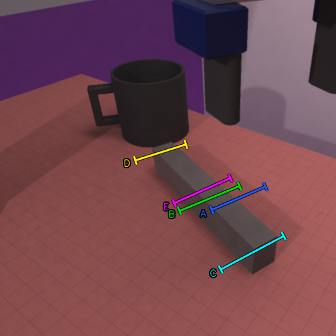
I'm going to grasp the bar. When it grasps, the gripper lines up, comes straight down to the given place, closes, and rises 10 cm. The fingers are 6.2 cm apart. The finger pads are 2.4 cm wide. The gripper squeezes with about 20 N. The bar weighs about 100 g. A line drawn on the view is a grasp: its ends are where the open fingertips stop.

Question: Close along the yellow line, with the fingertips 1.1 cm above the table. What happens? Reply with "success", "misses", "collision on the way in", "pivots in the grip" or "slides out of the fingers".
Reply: misses
